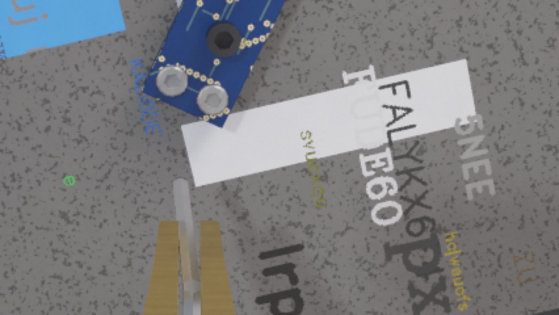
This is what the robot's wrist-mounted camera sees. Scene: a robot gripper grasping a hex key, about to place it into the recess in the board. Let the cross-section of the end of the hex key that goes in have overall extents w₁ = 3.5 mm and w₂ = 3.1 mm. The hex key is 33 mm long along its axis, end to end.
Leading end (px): x=180, y=183
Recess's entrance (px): x=224, y=40
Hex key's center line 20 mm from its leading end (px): x=187, y=249
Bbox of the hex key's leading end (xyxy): [173, 177, 187, 190]
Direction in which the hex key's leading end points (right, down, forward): [-0.08, -0.47, 0.88]
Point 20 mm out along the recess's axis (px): x=230, y=56
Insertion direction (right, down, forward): [-0.02, -0.17, 0.99]
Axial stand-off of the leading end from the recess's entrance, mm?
Hard to tell when looking along the axis: about 0 to 16 mm. A look from the side would settle it.
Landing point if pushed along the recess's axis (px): x=179, y=168
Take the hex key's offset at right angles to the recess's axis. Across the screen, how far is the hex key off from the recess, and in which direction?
9.7 mm to the left
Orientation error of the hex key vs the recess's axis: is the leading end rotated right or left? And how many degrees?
3° left
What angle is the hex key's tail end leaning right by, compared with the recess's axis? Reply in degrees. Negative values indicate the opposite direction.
3
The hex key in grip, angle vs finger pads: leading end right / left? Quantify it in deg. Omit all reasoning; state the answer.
4° left
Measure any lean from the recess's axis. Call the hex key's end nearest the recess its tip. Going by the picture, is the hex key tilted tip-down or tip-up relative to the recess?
tip-up
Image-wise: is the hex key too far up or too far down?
Too far down
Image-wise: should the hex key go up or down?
Up
